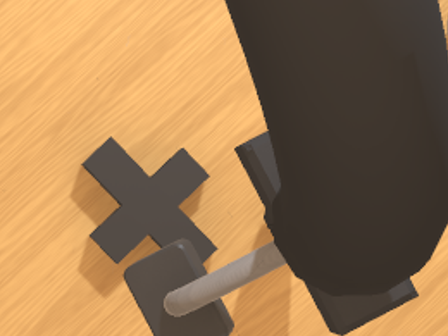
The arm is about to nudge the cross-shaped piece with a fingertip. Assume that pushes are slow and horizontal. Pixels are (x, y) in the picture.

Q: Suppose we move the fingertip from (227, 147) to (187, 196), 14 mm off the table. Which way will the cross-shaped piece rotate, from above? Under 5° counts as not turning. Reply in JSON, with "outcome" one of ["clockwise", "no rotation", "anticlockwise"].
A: {"outcome": "clockwise"}
